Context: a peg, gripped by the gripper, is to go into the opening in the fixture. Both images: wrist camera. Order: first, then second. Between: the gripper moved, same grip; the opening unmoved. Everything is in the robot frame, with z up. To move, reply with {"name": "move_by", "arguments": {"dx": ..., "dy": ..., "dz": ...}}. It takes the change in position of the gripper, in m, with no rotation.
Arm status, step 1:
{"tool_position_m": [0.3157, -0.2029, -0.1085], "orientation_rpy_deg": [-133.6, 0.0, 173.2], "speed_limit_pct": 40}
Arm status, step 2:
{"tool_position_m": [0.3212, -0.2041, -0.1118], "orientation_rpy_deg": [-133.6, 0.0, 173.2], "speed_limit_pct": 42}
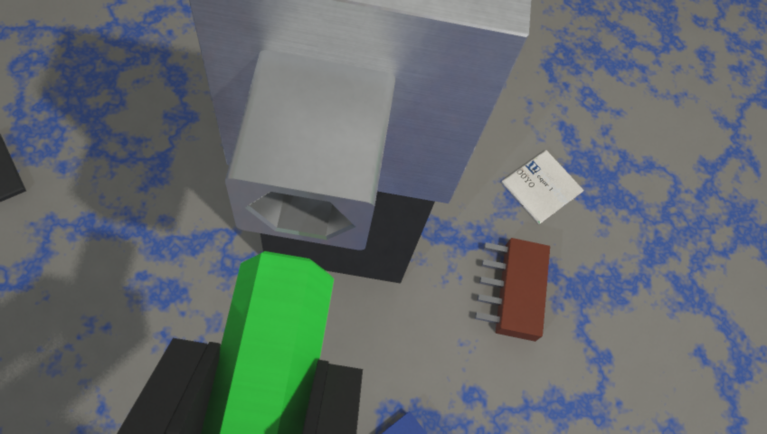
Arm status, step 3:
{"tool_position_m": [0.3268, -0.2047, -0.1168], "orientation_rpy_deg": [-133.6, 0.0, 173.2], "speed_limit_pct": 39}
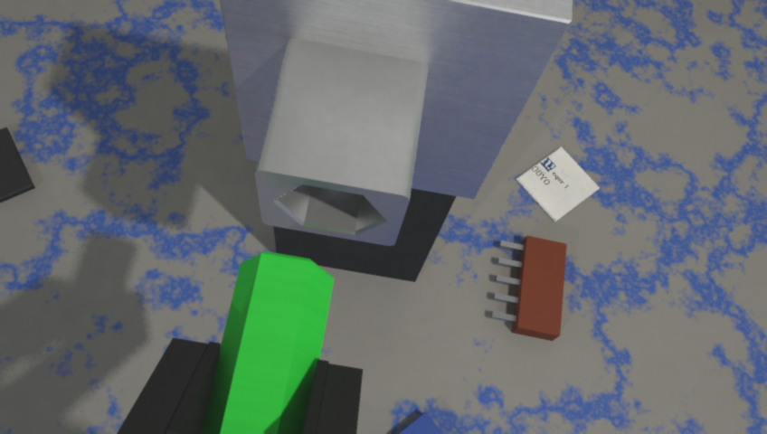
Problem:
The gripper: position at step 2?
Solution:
[0.3212, -0.2041, -0.1118]
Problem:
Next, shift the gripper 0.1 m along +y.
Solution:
{"name": "move_by", "arguments": {"dx": 0.0000, "dy": 0.1000, "dz": 0.0000}}
